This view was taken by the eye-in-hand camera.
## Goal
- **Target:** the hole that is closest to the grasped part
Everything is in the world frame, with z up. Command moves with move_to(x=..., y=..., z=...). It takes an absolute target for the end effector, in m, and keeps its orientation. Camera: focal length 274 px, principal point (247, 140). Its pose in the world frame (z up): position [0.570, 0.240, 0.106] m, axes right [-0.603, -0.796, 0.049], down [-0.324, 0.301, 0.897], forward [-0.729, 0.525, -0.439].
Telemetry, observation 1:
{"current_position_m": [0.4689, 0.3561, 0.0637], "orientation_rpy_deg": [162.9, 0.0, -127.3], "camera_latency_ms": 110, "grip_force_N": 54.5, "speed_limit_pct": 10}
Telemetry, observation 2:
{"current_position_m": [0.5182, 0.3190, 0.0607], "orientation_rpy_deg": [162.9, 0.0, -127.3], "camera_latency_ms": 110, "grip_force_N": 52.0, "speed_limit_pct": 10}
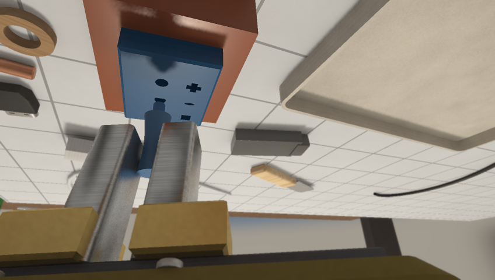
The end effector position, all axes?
[0.5182, 0.3190, 0.0607]

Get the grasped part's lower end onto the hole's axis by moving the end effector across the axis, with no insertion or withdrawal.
move_to(x=0.5182, y=0.3190, z=0.0607)
